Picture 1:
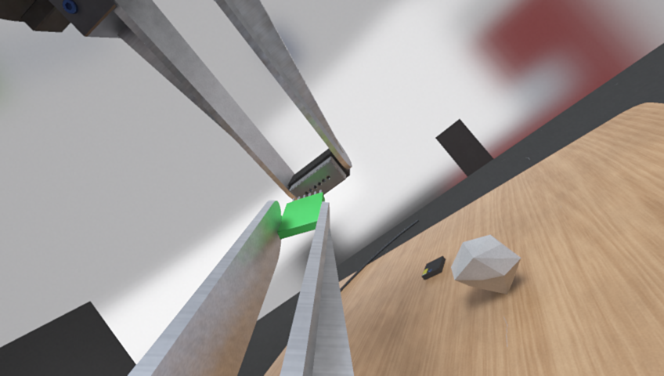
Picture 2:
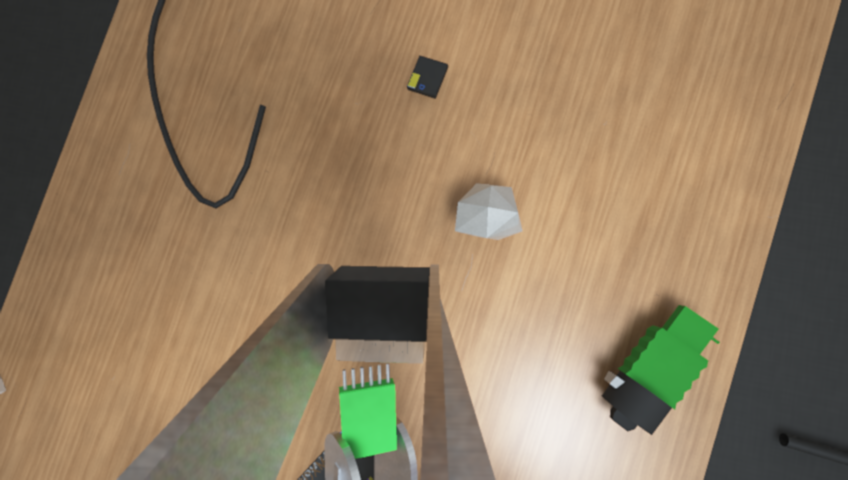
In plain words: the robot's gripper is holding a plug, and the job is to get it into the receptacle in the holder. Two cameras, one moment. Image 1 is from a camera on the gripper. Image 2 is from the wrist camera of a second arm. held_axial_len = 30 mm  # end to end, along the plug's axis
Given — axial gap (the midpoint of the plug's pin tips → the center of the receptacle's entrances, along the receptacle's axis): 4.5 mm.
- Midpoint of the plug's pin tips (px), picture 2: [366, 366]
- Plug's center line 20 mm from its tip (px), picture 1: [302, 216]
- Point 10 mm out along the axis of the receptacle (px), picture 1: [314, 193]

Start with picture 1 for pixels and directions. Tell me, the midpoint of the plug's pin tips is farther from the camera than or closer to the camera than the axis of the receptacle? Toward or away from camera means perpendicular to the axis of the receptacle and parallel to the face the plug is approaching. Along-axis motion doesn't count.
Farther

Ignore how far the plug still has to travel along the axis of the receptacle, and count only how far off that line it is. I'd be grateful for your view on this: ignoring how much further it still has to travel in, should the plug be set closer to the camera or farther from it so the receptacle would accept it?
closer
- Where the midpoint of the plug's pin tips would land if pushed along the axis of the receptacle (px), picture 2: [365, 352]
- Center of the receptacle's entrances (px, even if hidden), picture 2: [382, 352]
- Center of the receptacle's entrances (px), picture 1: [317, 185]

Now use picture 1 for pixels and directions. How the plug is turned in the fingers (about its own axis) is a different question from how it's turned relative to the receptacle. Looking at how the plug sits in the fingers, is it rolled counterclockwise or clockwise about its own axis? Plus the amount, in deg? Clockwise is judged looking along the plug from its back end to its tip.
19 degrees counterclockwise
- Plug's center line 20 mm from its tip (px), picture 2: [368, 424]

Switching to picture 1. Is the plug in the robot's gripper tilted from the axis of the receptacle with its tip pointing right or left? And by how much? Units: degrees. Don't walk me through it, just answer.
3 degrees left

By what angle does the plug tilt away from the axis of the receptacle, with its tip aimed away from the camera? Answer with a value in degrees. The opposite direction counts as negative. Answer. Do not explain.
-2

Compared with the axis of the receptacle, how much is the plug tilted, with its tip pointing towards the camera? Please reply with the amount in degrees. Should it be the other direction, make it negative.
2

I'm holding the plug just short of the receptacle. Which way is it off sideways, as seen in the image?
Left.

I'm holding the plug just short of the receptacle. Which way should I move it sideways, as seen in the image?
Right.
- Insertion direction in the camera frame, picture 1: [0.05, -0.33, 0.94]
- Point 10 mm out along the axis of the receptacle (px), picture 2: [383, 384]

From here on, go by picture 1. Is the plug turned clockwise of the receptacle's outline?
Yes.

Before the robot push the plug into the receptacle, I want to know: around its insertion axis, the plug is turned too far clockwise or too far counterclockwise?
Too far clockwise
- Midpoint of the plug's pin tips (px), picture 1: [307, 195]
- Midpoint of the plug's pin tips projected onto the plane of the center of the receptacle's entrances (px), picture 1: [308, 191]
